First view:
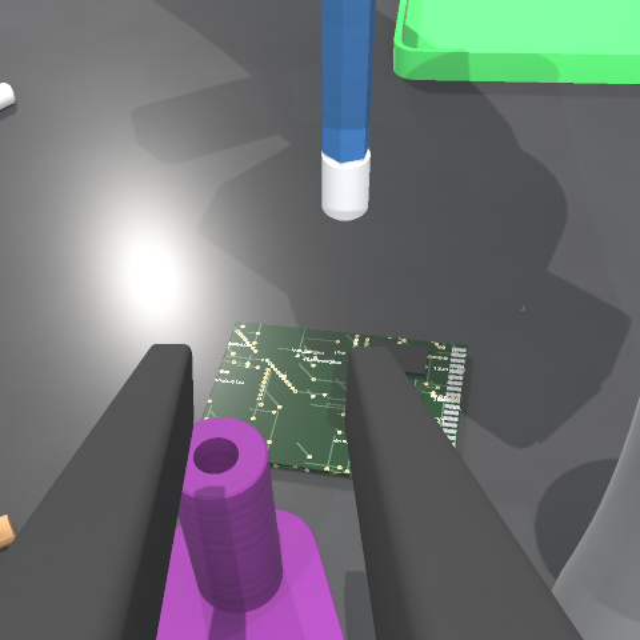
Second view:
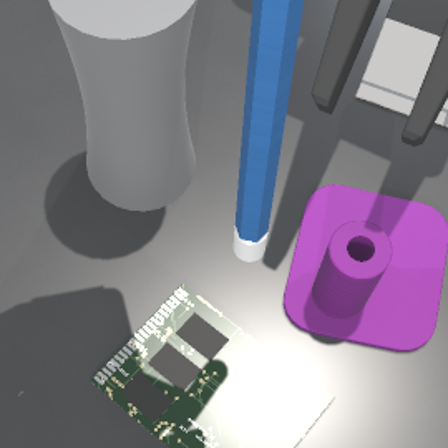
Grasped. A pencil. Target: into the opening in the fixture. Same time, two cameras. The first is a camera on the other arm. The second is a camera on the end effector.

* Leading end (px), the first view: (344, 209)
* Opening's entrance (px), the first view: (216, 455)
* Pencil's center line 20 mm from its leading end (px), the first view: (347, 108)
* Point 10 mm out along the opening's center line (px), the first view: (209, 420)
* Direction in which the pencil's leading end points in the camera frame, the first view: [0.04, 0.62, 0.78]
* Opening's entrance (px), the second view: (361, 248)
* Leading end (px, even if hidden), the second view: (249, 249)
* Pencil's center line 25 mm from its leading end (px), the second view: (254, 205)
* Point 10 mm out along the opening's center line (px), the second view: (367, 236)
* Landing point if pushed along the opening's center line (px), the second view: (242, 289)
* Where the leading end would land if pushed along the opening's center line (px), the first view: (347, 342)

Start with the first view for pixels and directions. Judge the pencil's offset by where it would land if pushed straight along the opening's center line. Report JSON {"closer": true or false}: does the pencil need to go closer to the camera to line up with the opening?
{"closer": true}

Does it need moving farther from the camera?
No.

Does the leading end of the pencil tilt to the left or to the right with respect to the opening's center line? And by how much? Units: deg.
1° left

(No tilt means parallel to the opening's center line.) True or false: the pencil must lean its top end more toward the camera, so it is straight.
False

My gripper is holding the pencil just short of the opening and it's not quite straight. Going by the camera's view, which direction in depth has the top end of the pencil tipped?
Toward the camera

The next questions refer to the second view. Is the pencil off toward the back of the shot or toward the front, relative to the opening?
Toward the front

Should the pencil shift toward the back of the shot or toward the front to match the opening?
Toward the back

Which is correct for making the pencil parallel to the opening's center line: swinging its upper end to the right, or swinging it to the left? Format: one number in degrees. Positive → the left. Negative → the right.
-1
